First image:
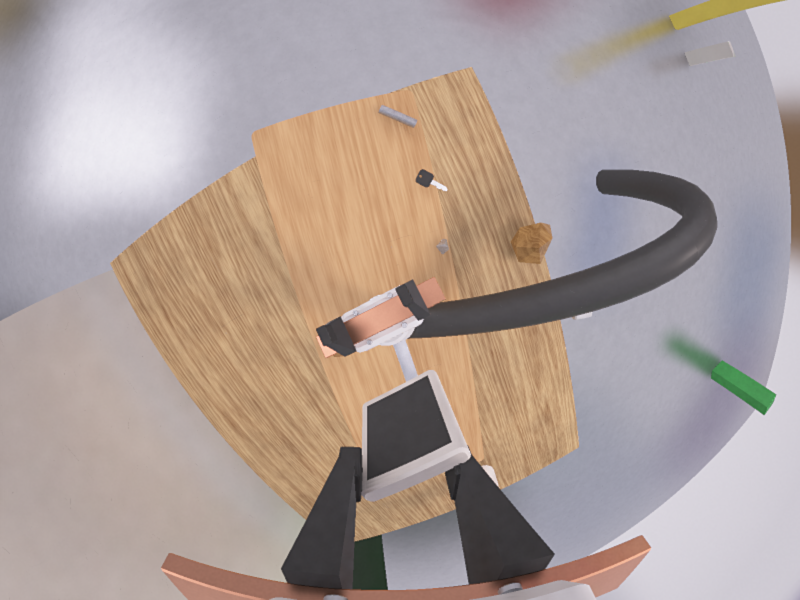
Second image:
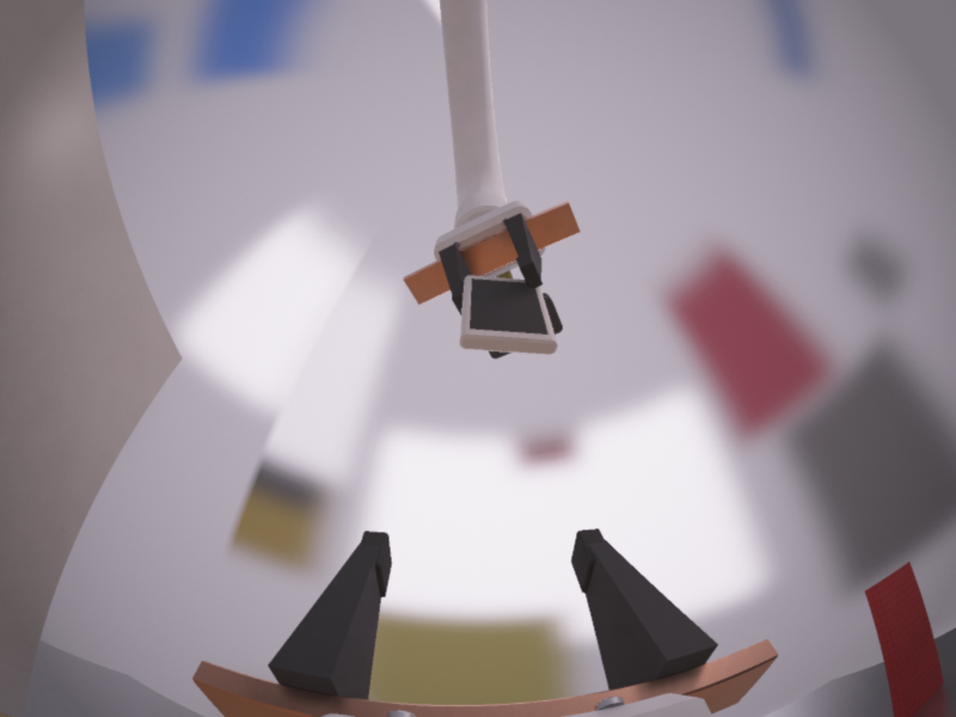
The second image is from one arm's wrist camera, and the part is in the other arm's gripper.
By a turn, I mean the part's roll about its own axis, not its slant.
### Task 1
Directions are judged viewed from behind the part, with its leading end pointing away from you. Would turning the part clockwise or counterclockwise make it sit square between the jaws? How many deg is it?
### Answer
Clockwise, 31°

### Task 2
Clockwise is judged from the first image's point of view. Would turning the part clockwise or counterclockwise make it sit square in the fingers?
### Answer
Clockwise

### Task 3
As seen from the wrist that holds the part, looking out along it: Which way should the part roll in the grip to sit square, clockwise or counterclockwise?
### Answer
Clockwise
